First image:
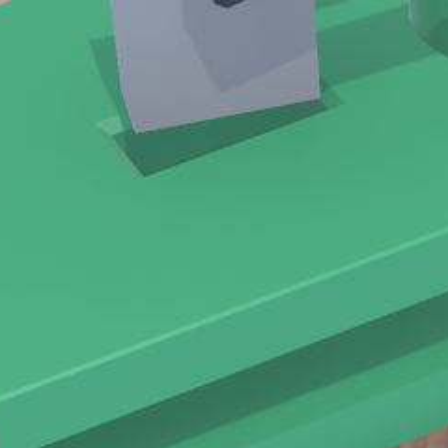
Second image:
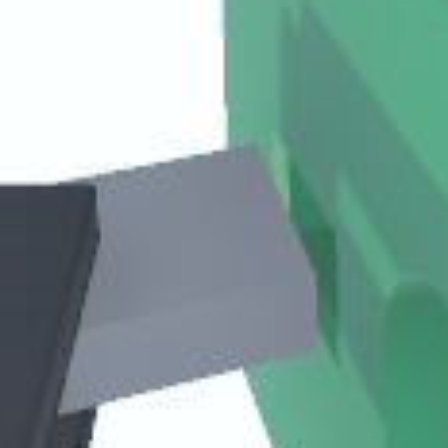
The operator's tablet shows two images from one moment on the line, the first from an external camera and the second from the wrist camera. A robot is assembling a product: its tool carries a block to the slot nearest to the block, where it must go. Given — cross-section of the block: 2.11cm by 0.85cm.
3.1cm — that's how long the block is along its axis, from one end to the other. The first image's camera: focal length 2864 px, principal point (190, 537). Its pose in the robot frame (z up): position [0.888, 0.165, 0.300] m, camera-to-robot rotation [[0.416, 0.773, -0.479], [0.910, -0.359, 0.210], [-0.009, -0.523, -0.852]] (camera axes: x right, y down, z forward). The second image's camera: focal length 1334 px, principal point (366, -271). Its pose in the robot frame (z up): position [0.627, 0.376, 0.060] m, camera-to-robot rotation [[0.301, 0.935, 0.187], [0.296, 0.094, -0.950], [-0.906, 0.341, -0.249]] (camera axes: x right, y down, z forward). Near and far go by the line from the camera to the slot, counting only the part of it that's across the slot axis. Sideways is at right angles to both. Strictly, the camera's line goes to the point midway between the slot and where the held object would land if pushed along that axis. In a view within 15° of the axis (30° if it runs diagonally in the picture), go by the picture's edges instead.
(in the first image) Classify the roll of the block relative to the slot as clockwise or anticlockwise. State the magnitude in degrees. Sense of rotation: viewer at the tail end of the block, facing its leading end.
12° clockwise

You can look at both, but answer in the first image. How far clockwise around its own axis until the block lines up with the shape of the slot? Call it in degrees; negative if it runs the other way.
-12

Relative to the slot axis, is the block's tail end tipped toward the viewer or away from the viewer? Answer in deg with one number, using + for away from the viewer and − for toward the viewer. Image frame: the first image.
-2

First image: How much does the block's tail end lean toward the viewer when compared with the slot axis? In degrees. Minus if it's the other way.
2

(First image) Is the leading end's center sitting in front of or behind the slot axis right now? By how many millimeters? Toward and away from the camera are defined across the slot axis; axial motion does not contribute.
0.7 mm behind

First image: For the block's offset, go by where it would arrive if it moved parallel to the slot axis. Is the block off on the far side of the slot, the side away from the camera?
Yes

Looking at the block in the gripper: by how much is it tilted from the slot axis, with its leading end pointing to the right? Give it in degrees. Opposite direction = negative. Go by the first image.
-3

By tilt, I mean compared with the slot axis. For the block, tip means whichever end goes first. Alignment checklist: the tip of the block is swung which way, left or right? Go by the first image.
left

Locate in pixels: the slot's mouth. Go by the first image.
(218, 113)

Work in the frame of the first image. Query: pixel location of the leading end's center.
(220, 94)

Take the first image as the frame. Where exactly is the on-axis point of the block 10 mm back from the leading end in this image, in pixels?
(213, 19)

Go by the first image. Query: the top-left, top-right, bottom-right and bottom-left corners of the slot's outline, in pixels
(109, 125), (291, 60), (329, 102), (143, 169)

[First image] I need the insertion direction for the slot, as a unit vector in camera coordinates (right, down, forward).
[0.13, 0.73, 0.67]

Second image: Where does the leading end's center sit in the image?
(284, 240)

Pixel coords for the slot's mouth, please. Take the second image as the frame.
(302, 238)

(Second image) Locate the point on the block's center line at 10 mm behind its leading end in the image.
(185, 262)

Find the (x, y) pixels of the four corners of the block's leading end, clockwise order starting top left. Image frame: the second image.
(256, 142), (316, 275), (316, 350), (257, 210)

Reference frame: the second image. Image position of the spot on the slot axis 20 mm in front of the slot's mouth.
(100, 271)

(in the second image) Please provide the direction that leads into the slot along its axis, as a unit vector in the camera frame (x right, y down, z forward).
[0.95, -0.04, 0.29]

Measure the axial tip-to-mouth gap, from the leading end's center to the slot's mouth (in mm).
2.1

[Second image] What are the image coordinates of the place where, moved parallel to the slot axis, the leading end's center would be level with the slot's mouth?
(304, 237)

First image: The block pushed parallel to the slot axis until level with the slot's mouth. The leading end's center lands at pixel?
(222, 109)
